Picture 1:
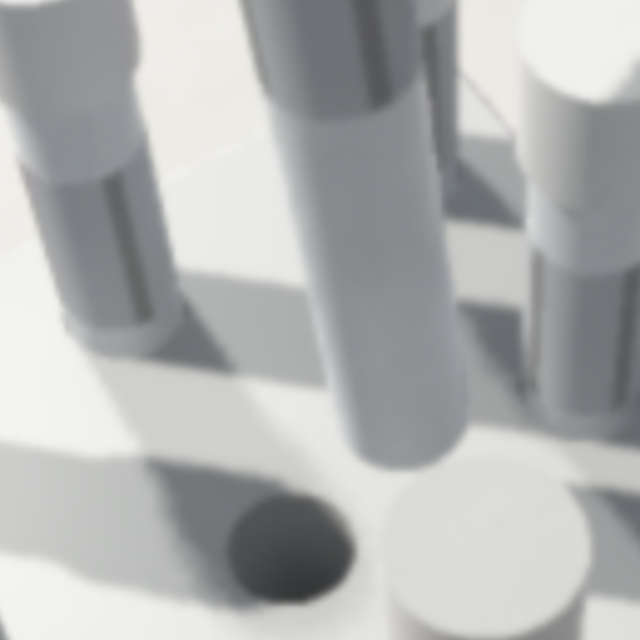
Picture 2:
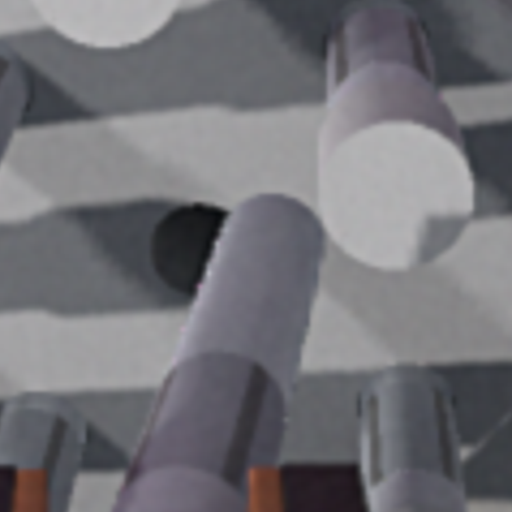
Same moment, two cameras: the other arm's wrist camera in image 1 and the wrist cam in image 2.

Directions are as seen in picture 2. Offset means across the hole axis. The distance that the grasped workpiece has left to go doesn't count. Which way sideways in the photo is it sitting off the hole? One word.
right
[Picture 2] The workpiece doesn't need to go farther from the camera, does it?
Yes, it does.
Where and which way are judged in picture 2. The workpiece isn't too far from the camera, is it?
No, it isn't.
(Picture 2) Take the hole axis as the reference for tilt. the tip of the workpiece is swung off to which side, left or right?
right
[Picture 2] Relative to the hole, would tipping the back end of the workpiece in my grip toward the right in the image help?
Yes
